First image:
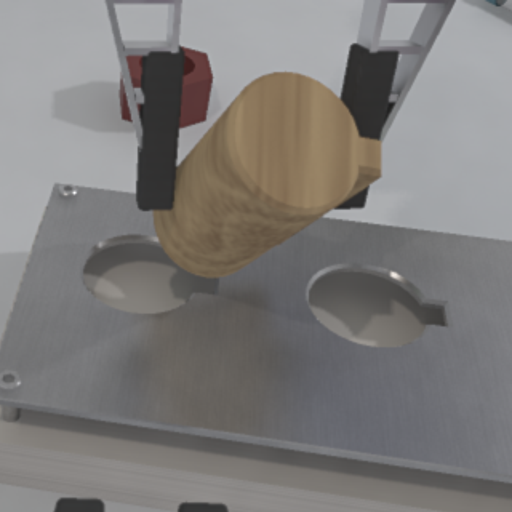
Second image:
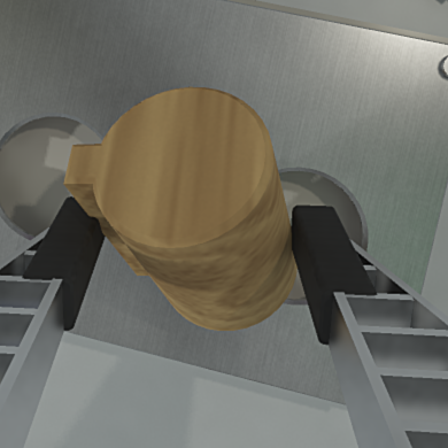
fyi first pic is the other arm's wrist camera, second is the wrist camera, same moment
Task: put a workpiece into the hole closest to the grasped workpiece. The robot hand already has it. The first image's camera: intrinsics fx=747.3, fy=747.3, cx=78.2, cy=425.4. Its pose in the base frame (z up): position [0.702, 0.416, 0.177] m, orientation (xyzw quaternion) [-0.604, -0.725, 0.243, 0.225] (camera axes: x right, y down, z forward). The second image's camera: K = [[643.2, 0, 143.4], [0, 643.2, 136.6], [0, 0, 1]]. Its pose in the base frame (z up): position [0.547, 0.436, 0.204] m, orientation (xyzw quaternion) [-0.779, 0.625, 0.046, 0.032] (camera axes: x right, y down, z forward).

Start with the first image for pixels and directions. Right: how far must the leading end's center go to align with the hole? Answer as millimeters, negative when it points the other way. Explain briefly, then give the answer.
Leading end at (206, 222), hole at (140, 272)
Gap along the axis ≈ 14.4 mm
Pushed straight in, it lands at (198, 261)
Its miss has a component of 55.9 px right
Scale that way ≈ 3.33 px/mm
Offset = 55.9 / 3.33 = 16.8 mm
Answer: -16.8

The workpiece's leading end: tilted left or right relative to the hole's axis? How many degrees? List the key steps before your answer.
Leading end at (206, 222)
50 mm back along its center line: (297, 141)
If it were straight, that would be at (241, 45)
The difference has a component of 67.0 px right
At about 4.39 px/mm, that's 67.0 / 4.39 = 15.3 mm
Its rear end leans asin(15.3 / 50) = 18° that way, so its leading end points left
Answer: 18 degrees left

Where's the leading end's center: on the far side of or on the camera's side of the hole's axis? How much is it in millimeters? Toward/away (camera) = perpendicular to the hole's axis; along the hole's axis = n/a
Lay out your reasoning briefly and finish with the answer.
Leading end at (206, 222), hole at (140, 272)
Gap along the axis ≈ 14.4 mm
Pushed straight in, it lands at (198, 261)
Its miss has a component of 18.3 px away from the camera
Scale that way ≈ 2.13 px/mm
Offset = 18.3 / 2.13 = 8.6 mm
Answer: 8.6 mm to the far side

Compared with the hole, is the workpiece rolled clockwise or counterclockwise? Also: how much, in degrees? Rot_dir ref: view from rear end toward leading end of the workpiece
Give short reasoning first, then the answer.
Across its leading end, its midline runs from (146, 212) to (264, 231)
Matched to the hole, that would run from (148, 201) to (262, 242)
So it's rolled about 11° counterclockwise
Answer: 11 degrees counterclockwise

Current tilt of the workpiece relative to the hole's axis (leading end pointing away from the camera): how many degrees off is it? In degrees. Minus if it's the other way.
30

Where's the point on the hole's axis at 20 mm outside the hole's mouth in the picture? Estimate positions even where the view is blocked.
(147, 215)

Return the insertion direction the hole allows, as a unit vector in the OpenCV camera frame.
[-0.03, 0.62, 0.78]

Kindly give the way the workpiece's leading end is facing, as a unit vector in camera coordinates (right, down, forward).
[-0.24, 0.10, 0.97]

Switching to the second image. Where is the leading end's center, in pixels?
(227, 263)

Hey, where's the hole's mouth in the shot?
(296, 236)

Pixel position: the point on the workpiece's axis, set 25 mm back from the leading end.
(206, 219)

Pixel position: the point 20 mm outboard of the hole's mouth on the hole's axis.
(307, 250)

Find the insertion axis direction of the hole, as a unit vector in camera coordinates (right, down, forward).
[0.11, -0.01, 0.99]

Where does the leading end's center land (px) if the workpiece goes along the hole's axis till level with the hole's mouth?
(226, 252)

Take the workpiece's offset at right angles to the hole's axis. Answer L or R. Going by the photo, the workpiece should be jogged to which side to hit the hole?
R

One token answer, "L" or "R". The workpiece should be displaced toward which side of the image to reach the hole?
R
